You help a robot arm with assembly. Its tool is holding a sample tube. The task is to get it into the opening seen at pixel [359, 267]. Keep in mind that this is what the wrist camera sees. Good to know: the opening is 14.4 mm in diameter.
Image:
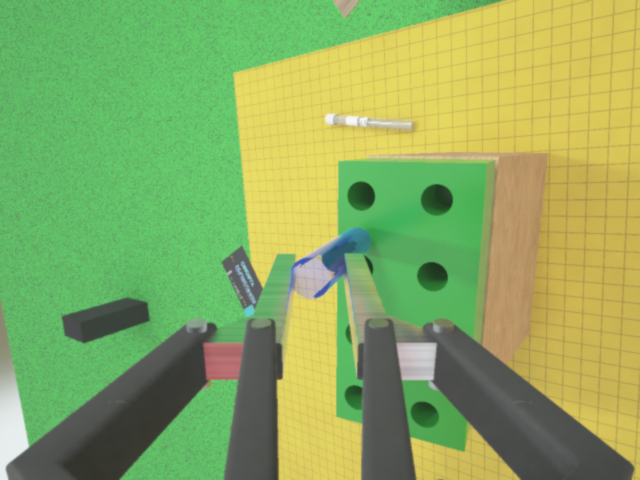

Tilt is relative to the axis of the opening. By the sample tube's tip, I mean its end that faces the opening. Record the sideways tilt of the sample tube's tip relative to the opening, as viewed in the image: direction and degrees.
Left, 9°

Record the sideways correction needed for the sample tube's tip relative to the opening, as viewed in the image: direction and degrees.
Right, 9°

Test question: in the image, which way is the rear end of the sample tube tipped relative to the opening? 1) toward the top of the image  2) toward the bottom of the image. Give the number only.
1

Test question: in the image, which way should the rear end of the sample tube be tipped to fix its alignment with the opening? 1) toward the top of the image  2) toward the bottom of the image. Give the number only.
2

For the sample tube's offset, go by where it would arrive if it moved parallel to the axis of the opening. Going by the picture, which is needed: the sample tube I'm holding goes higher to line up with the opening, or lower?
lower

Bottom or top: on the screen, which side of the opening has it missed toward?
top

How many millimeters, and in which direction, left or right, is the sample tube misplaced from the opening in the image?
0.9 mm, right
